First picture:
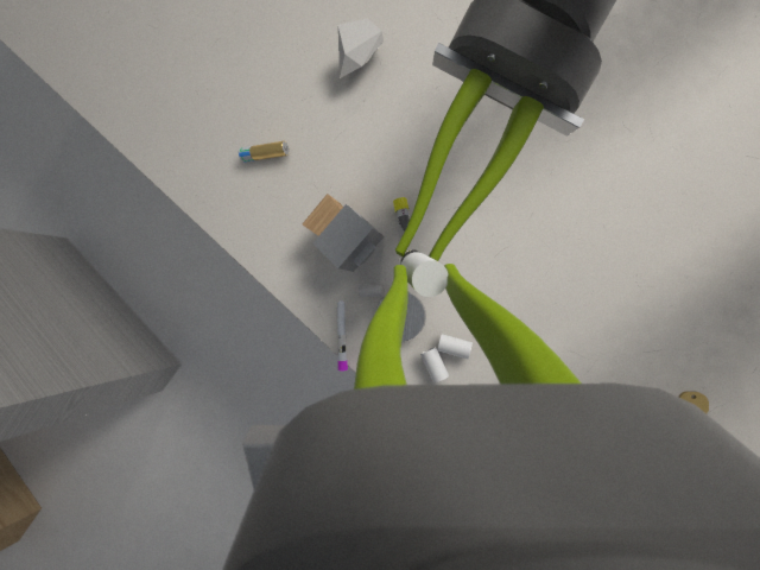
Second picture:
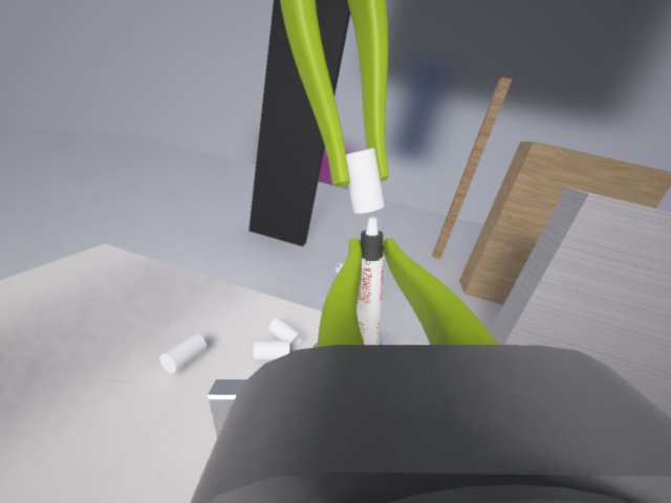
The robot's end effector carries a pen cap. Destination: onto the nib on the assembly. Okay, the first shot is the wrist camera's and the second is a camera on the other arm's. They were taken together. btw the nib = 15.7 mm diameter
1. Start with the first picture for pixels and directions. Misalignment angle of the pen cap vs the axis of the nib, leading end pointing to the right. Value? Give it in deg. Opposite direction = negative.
-8

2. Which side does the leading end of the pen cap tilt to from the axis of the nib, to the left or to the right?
left

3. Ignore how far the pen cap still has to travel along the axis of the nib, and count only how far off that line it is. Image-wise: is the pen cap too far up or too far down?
Too far down

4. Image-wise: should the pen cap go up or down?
Up

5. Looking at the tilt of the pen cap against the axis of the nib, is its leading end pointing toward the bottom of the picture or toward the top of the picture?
up

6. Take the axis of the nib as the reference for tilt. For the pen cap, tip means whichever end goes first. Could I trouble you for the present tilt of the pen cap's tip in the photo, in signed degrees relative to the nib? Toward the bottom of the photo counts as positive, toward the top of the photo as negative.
-10°
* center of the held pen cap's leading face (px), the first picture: (415, 267)
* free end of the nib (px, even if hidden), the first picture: (414, 261)
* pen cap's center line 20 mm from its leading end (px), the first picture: (423, 273)
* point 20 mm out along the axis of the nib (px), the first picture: (417, 260)
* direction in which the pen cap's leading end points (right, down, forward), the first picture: [-0.11, -0.22, 0.97]
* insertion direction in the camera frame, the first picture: [0.04, -0.06, 1.00]
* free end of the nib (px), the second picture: (372, 218)
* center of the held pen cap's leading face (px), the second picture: (368, 208)
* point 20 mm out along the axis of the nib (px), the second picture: (373, 185)
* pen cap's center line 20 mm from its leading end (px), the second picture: (362, 176)
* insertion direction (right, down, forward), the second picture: [0.02, 0.91, 0.41]
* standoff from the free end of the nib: 4.9 mm
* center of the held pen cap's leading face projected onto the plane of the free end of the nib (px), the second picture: (368, 216)
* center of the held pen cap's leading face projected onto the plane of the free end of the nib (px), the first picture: (415, 267)
